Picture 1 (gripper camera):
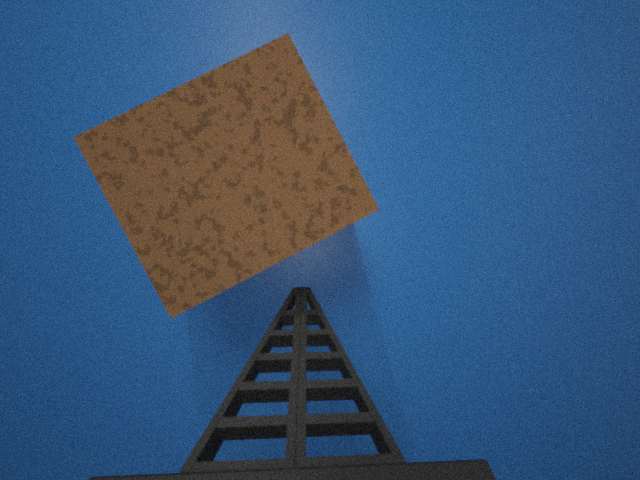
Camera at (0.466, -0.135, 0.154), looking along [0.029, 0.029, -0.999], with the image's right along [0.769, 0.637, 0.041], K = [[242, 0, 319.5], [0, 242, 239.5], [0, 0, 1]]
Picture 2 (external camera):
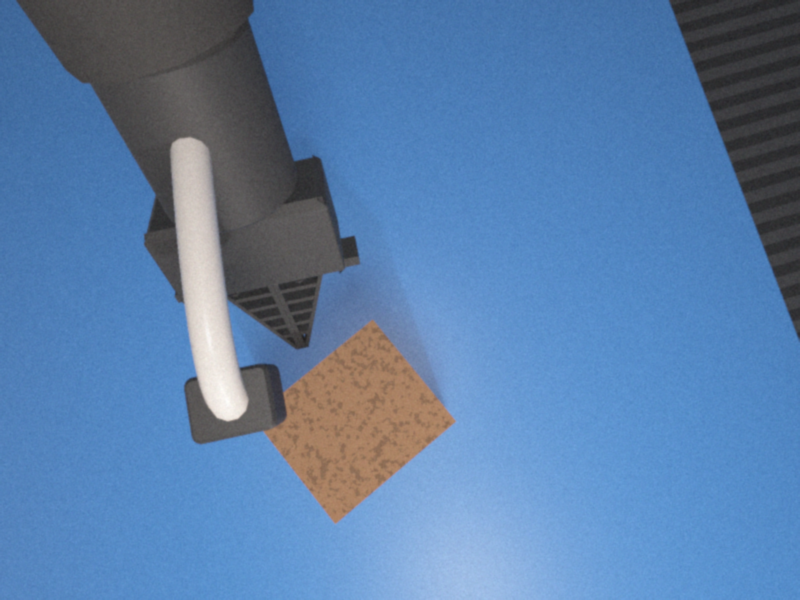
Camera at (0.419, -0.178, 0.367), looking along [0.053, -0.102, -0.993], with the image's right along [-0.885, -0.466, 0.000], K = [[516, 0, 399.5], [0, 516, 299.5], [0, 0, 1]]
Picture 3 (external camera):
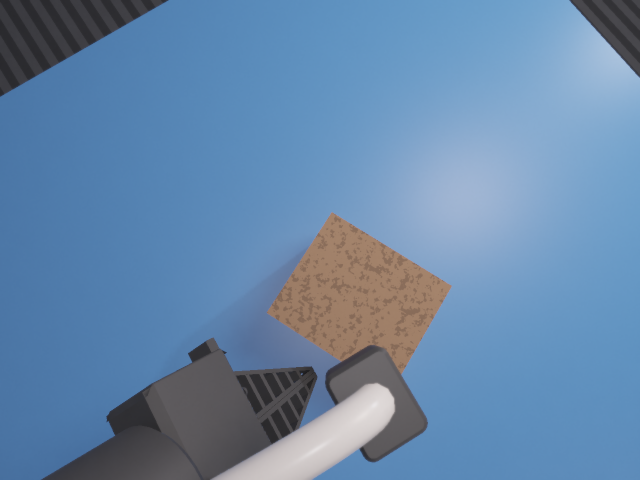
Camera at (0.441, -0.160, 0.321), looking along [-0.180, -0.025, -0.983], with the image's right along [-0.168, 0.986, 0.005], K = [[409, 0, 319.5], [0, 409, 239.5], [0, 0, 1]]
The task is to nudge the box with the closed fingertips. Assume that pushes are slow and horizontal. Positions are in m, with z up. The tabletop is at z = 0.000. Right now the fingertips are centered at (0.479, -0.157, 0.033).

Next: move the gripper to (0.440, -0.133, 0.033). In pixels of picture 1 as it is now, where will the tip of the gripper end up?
(273, 204)

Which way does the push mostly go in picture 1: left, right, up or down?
up

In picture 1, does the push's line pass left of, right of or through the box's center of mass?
Right of it

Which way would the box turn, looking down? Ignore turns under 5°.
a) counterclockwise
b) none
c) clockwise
a
